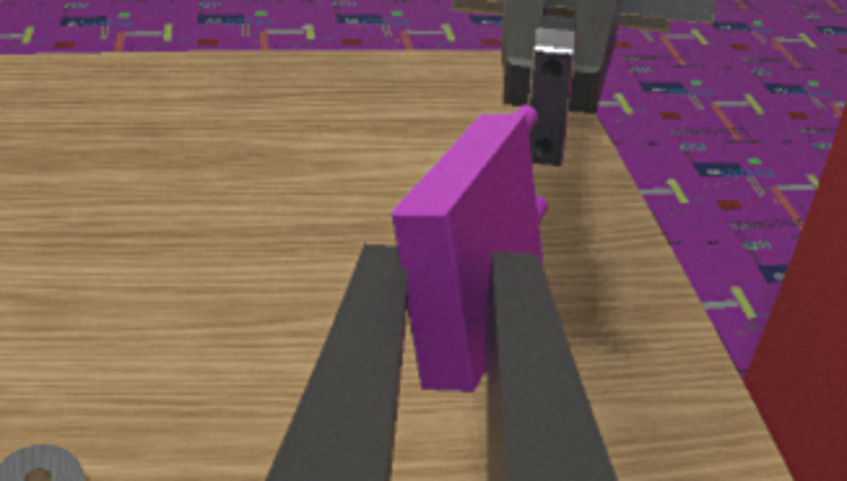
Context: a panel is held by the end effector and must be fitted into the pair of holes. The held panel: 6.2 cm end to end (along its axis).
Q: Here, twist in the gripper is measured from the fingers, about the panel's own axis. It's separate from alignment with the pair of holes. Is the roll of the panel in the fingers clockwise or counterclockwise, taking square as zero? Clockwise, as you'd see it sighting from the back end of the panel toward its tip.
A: Counterclockwise

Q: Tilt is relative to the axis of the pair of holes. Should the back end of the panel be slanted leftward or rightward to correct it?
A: It should be slanted rightward.

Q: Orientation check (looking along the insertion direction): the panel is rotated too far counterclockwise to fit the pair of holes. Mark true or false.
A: True

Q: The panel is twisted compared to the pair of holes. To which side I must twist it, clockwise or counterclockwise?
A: Clockwise

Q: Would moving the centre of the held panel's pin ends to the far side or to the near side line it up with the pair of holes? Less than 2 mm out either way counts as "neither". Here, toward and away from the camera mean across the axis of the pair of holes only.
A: neither
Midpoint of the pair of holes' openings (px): [548, 109]
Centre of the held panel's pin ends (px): [532, 160]
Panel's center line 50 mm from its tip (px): [458, 269]
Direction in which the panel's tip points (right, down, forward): [0.37, -0.34, 0.87]
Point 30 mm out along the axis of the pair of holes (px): [541, 159]
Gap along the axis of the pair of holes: 29.4 mm
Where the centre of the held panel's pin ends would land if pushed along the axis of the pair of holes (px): [540, 110]
